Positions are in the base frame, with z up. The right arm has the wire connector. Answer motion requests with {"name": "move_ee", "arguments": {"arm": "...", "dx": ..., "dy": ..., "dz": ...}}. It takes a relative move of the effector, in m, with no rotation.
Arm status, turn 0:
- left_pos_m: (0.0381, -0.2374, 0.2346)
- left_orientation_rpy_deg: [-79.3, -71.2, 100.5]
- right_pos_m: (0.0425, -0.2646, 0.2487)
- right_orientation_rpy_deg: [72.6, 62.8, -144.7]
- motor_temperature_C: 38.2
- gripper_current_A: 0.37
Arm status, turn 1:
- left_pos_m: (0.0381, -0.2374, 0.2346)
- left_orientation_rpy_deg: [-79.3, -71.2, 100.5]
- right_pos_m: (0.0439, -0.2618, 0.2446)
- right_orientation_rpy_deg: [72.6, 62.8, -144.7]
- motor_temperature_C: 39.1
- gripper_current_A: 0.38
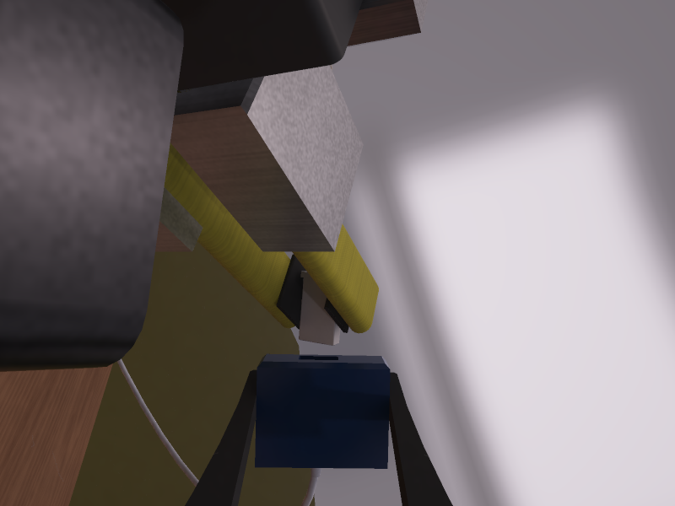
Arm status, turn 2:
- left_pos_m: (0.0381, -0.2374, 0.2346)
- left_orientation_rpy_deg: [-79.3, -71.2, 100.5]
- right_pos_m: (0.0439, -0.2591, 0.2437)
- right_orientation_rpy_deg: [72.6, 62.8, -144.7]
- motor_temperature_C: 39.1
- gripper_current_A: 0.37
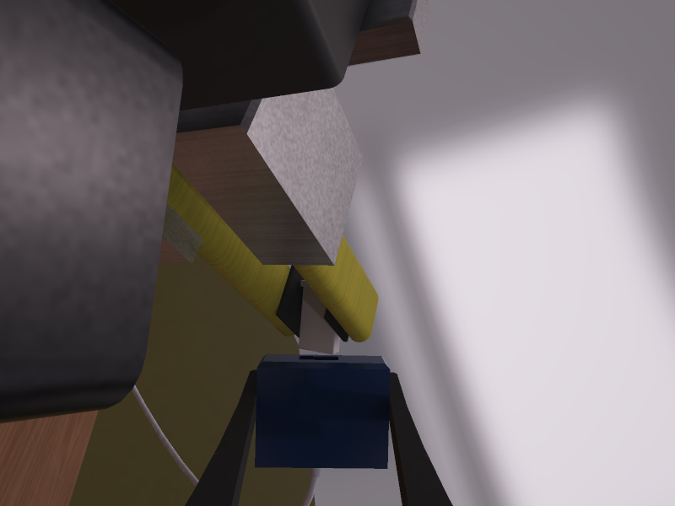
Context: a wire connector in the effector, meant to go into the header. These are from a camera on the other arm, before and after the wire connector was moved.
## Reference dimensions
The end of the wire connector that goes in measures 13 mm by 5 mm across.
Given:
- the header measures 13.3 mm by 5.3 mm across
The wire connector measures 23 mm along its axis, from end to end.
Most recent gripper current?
0.37 A
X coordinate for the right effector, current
0.0439
